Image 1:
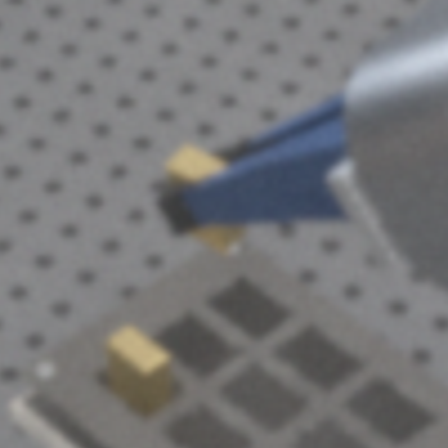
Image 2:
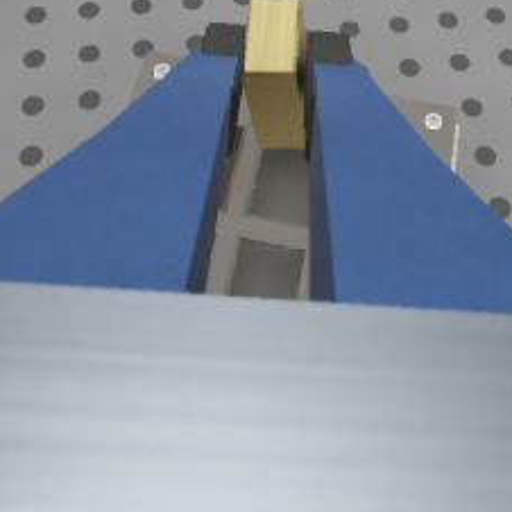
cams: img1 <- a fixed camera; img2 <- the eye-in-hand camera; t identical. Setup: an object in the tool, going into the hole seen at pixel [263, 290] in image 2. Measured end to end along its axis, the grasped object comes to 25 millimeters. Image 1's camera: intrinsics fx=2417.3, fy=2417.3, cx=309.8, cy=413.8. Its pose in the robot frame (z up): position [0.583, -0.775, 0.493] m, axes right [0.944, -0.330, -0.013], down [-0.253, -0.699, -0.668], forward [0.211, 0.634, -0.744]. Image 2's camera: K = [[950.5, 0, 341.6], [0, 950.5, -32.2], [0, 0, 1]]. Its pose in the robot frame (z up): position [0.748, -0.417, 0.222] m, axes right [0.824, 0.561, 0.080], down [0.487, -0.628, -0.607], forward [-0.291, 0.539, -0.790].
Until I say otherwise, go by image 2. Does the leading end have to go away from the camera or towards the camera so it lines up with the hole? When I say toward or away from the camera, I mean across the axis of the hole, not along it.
Towards
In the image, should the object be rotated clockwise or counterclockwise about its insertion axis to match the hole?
clockwise
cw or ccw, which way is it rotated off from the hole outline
ccw
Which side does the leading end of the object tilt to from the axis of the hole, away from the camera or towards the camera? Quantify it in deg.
Towards, 1°
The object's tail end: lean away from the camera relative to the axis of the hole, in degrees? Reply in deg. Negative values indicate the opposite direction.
1
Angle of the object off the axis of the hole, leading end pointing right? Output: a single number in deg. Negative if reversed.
7
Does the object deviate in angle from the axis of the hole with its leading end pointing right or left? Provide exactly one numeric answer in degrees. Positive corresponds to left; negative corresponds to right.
-7
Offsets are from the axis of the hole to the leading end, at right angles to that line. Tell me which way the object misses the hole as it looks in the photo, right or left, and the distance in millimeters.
Right, 2 millimeters
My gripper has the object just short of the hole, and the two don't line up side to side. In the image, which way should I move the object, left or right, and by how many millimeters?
Left, 2 mm
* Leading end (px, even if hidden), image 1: (213, 232)
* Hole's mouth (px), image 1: (264, 395)
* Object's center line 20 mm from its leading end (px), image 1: (202, 179)
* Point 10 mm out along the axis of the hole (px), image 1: (262, 370)
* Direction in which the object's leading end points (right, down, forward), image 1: [0.10, 0.60, 0.79]
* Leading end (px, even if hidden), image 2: (285, 111)
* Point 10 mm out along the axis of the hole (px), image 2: (264, 273)
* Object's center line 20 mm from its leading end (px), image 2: (274, 50)
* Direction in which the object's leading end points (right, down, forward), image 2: [0.04, 0.63, 0.78]
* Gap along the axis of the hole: 49 mm
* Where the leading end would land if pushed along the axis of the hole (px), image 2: (278, 218)
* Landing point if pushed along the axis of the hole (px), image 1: (221, 364)
